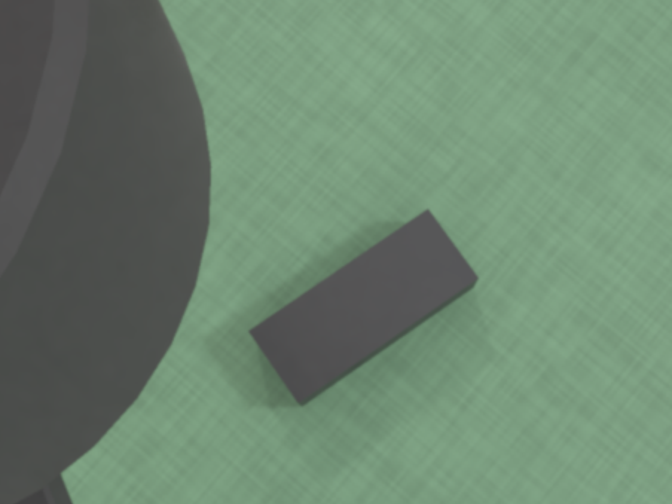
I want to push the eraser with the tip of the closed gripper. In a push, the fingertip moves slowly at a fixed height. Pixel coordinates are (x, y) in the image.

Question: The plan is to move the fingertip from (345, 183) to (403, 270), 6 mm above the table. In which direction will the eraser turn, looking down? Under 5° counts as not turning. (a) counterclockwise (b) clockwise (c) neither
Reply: b

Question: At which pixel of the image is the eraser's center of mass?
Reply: (364, 308)

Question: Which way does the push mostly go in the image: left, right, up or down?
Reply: down
